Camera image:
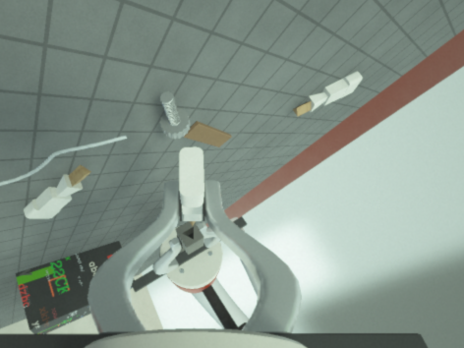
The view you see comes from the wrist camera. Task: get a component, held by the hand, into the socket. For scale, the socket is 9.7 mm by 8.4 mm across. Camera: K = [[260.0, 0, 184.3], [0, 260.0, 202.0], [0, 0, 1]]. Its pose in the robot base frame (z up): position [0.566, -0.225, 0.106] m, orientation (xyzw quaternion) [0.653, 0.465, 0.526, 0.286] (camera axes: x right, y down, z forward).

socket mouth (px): [189, 233]
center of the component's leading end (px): [192, 218]
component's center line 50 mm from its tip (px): [191, 182]
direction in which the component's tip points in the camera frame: [0.03, 0.37, 0.93]
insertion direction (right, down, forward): [0.05, 0.39, 0.92]
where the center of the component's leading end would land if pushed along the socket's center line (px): [193, 231]

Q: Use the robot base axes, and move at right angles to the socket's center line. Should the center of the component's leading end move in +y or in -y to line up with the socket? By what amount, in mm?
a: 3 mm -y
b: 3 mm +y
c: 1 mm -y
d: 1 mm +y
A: a

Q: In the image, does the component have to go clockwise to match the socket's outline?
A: No.

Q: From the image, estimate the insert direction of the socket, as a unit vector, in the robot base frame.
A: [1.00, 0.00, 0.09]

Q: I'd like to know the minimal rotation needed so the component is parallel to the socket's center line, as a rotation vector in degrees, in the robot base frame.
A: [0, -1, 1]

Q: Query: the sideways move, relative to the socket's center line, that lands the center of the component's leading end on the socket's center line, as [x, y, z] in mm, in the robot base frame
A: [0.0, -3.1, 0.1]
